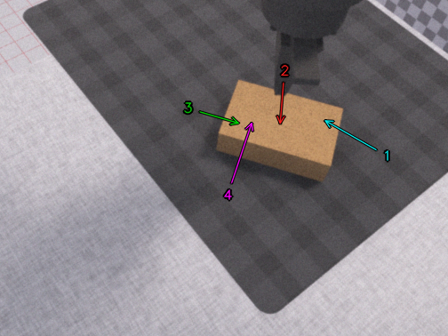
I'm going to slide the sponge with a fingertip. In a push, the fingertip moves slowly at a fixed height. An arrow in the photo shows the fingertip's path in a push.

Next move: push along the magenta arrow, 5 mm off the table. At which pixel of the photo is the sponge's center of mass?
(279, 129)

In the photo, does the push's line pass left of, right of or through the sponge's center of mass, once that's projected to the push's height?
Left of it

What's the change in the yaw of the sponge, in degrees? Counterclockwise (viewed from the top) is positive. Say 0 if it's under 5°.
-33
